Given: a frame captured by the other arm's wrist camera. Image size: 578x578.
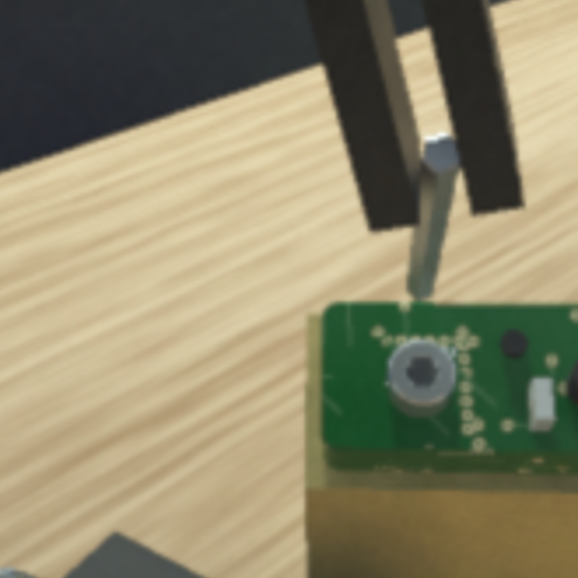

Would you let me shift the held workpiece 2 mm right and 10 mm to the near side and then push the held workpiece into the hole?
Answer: Not yet. Swing the held workpiece's tail end 9° to the far side, pivoting on its tip. Twist it 15° clockwise, as seen from its tail end. Then make that move, and guide it straight in.
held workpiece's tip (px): (420, 287)
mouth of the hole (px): (422, 371)
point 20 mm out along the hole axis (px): (430, 320)
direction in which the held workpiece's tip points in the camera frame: [0.11, 0.33, 0.94]
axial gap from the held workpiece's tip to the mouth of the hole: 7 mm
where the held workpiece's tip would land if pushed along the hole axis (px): (418, 305)
